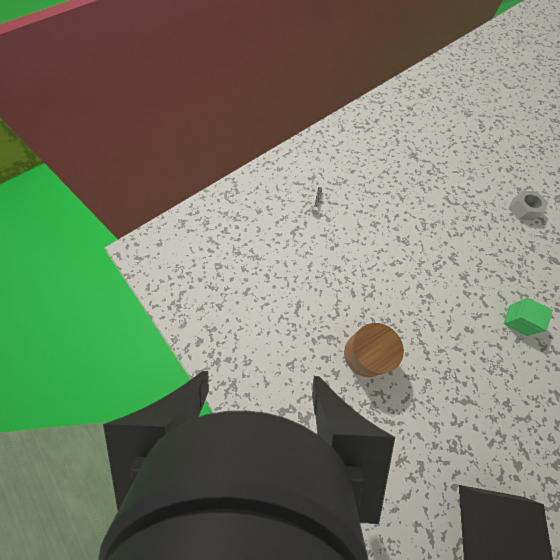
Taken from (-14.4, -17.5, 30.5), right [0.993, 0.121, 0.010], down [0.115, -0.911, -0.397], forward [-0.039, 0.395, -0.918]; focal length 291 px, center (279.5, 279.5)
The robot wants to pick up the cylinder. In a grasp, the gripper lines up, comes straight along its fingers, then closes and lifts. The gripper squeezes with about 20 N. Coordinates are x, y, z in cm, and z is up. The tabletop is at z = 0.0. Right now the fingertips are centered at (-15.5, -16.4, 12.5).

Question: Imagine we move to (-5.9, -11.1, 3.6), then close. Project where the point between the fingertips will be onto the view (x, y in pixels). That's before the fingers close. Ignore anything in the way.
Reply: (376, 342)

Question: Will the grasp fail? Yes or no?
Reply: No

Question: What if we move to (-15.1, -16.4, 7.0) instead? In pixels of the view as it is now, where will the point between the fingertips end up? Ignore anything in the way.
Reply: (268, 388)

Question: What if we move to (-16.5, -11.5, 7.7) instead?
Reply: (259, 322)
